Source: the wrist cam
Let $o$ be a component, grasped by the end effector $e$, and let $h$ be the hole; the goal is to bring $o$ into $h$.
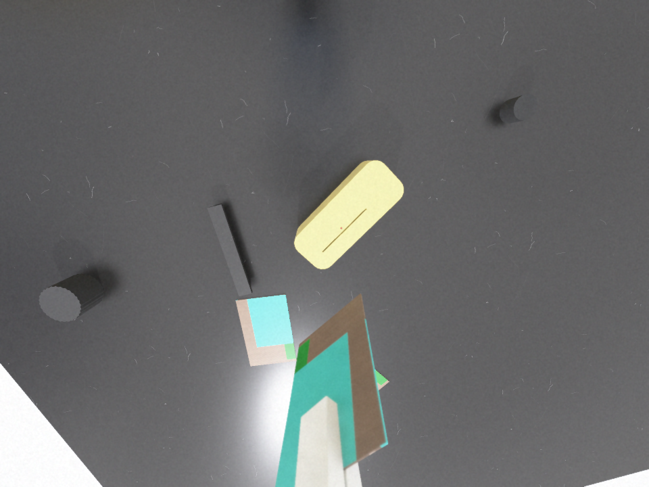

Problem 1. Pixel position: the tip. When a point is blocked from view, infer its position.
(328, 320)
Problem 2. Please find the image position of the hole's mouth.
(344, 230)
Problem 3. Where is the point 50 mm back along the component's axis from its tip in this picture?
(327, 388)
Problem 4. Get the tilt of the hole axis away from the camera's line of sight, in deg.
15°
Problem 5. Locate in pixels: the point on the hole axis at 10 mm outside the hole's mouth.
(345, 233)
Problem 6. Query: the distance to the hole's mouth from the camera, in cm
24.2 cm
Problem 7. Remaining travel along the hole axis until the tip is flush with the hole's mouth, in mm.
Hard to tell from this far: about 64 to 89 mm. A closer look would help.
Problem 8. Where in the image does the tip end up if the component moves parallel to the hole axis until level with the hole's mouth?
(323, 269)
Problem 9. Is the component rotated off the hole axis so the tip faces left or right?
right
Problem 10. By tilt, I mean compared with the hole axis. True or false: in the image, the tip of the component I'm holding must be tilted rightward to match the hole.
False
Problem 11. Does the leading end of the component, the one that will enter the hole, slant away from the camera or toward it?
toward
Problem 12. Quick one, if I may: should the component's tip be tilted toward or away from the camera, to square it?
Away
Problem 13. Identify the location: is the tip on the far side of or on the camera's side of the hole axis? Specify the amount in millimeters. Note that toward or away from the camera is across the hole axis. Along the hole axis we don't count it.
far side, 31 mm
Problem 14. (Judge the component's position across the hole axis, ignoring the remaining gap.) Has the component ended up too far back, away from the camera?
Yes
